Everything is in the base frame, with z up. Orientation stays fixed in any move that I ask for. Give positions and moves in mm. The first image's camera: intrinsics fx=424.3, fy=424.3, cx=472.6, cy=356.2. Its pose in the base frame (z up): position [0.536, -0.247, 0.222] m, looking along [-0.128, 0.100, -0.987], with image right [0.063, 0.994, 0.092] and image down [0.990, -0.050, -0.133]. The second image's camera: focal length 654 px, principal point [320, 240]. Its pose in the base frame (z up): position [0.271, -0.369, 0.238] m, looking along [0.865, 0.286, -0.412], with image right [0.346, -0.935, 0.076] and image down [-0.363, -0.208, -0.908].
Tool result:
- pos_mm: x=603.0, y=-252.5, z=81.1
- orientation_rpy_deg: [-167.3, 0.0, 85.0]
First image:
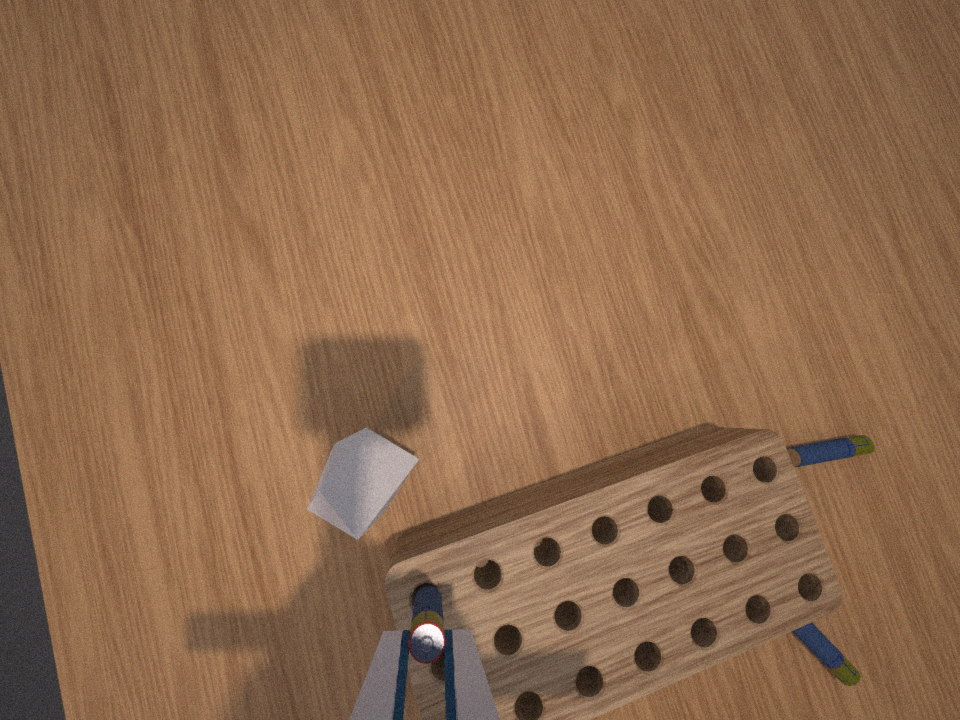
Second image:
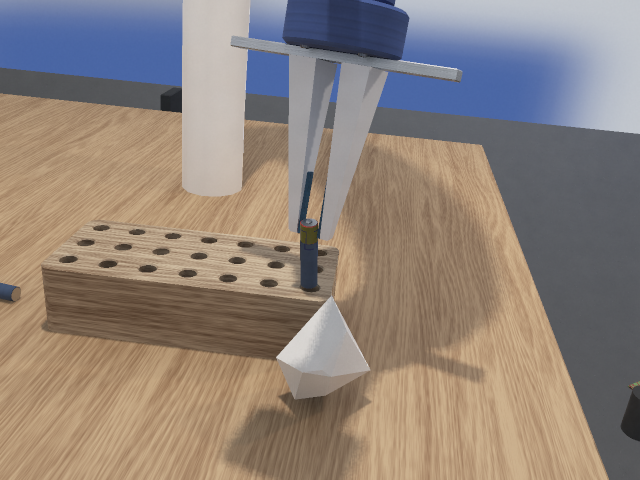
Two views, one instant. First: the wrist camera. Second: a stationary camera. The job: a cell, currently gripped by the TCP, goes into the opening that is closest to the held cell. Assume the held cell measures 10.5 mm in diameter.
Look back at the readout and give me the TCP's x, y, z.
x=603.0, y=-252.5, z=81.1
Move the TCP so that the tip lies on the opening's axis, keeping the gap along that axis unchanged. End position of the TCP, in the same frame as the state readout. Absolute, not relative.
x=603.0, y=-253.5, z=81.1
